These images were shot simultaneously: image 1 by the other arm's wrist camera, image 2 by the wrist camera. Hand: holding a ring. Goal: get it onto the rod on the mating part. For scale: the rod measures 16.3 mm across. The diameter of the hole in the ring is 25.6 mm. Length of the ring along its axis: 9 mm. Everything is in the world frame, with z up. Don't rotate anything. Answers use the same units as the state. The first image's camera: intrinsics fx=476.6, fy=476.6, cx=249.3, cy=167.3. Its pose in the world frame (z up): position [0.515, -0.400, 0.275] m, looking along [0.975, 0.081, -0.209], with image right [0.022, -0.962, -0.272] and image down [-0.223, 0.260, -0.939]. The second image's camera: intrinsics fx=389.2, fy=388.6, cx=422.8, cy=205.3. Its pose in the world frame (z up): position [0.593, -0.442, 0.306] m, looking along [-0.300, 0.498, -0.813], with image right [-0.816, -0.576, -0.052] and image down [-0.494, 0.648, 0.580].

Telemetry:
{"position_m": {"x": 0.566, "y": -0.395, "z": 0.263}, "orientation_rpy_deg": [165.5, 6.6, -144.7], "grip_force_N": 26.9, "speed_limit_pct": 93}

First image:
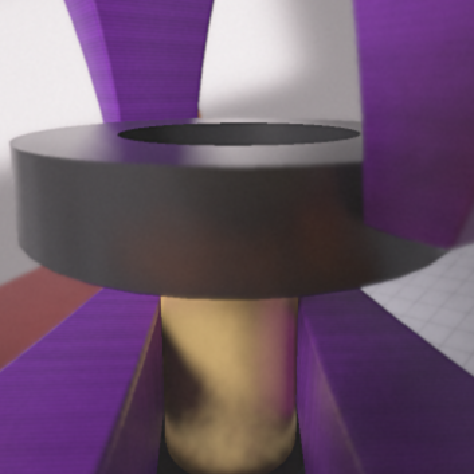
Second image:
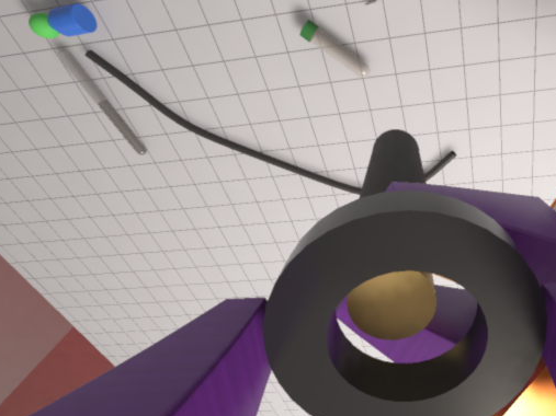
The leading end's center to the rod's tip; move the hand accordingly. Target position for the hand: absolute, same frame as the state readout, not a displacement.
{"x": 0.568, "y": -0.393, "z": 0.262}
